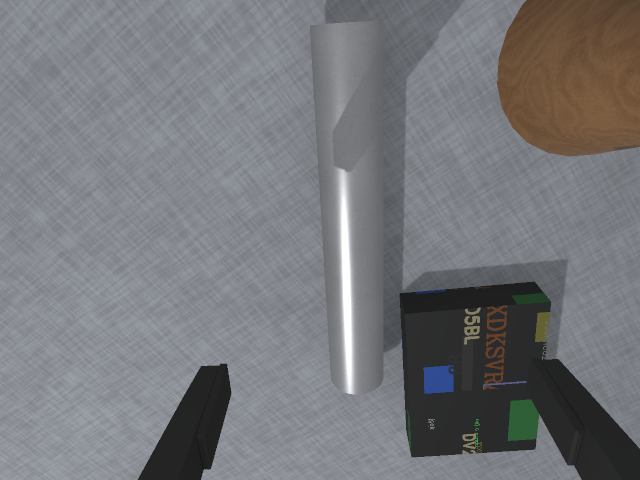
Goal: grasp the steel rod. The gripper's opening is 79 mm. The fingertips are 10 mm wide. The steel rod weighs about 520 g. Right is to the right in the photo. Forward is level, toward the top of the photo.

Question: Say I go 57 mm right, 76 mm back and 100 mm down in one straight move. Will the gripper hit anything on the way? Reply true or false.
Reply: true
